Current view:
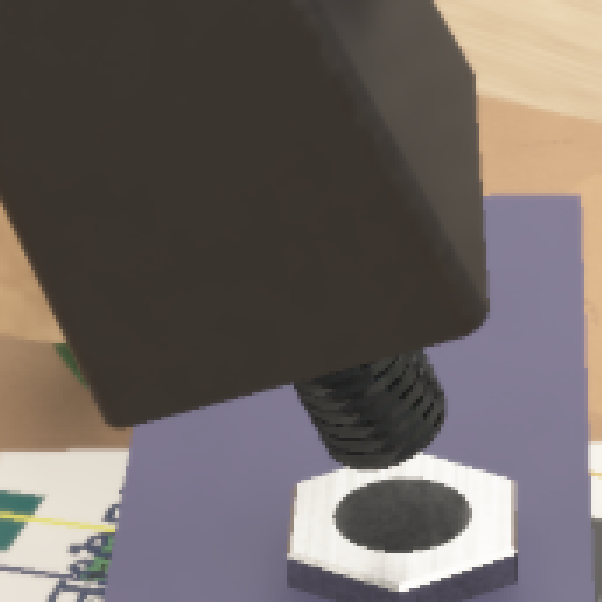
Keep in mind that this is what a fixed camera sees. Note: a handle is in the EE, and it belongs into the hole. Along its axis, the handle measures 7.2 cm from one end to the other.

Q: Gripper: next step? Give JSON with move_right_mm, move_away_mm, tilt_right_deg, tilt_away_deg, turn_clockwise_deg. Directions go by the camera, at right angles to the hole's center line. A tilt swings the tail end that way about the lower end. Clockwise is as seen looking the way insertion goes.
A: {"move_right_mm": 0.8, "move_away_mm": -0.6, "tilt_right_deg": 18, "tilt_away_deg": 14, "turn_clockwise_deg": 0}

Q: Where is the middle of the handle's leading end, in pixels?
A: [387, 424]

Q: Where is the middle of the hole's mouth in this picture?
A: [402, 514]

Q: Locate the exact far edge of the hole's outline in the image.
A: [401, 477]

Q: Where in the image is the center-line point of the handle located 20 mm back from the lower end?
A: [292, 240]

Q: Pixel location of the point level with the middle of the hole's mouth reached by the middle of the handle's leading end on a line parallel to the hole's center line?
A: [391, 511]

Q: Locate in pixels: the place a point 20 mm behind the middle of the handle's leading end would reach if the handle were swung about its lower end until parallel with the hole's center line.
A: [376, 186]

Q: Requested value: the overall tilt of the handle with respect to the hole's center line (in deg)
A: 23°
